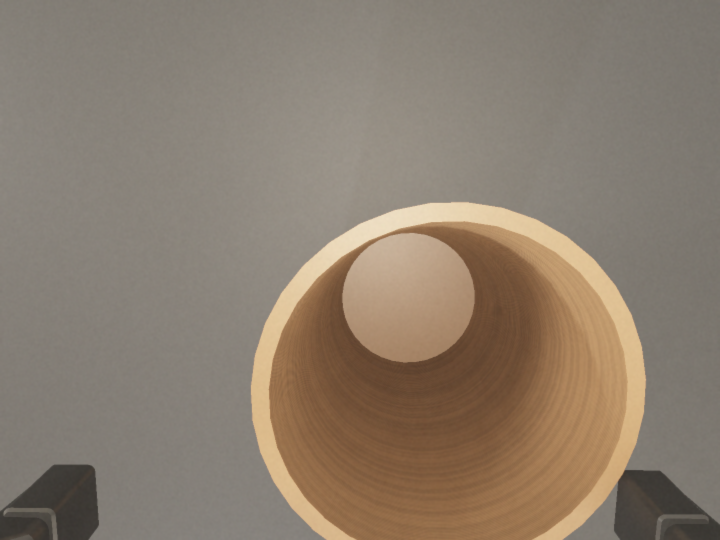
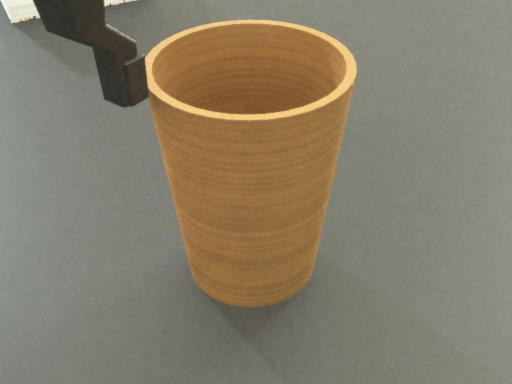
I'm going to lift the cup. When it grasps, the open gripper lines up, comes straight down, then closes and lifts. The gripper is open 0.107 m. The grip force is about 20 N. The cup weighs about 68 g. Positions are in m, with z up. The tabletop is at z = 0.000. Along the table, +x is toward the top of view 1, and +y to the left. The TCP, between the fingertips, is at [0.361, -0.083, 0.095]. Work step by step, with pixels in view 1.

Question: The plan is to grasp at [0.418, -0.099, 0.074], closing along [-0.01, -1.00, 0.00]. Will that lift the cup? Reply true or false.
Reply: Open fingertips: [192, 215] and [666, 220]
Their height above the table: 0.074 m
Way in: clear.
The fingers overlap it by 0.023 m from their tips.
They meet a corner or a slope.
That's too steep for friction to hold.
Answer: false
